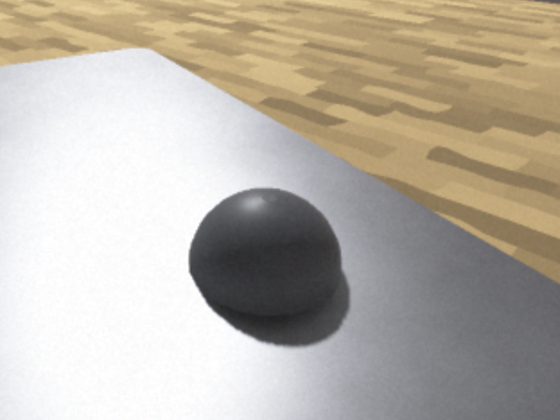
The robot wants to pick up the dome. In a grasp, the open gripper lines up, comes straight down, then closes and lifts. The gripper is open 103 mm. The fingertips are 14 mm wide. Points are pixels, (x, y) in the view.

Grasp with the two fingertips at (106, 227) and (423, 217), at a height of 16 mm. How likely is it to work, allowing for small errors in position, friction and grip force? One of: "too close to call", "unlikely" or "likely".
too close to call
